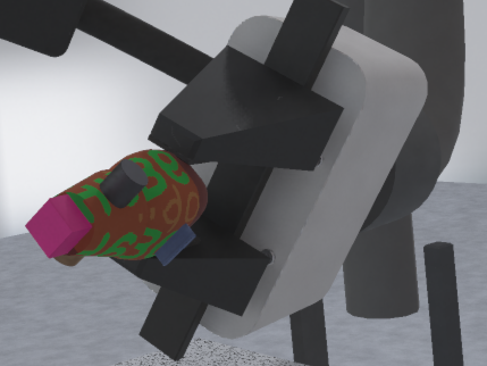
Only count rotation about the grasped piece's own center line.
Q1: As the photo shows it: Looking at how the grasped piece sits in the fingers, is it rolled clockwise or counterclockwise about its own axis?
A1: clockwise
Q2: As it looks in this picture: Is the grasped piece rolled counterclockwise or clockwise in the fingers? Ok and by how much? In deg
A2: clockwise, 20 degrees
